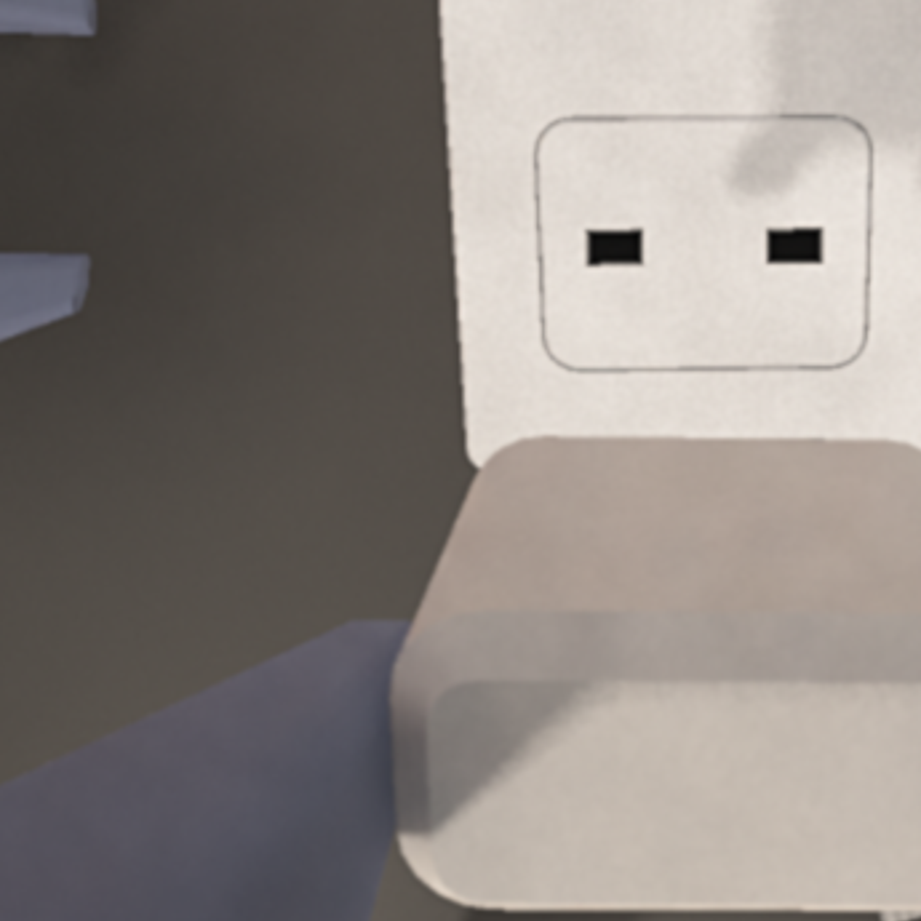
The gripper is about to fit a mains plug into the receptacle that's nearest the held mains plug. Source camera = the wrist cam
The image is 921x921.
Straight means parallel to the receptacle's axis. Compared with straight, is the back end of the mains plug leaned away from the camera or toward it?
Toward the camera
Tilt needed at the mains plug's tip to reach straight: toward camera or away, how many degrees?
Toward, 2°
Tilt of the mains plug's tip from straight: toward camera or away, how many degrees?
Away, 2°
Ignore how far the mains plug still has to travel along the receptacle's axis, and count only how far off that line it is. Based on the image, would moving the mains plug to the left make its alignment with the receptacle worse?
No
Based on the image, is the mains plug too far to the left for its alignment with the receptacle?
No
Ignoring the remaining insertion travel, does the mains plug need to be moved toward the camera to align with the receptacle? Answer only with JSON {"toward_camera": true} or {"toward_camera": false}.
{"toward_camera": true}
